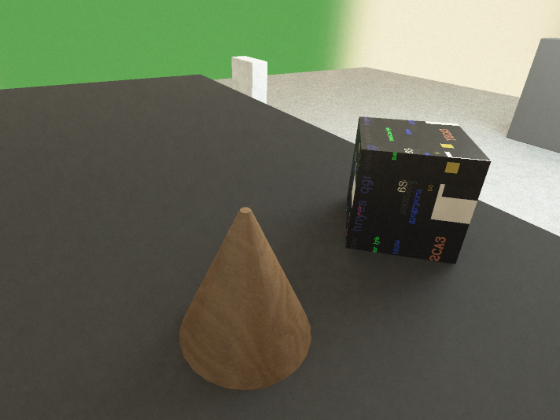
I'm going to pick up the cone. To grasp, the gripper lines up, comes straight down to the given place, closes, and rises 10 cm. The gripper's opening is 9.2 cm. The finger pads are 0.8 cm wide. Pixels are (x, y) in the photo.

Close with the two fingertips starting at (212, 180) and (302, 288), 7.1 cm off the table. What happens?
It's held firmly, and lifts cleanly.
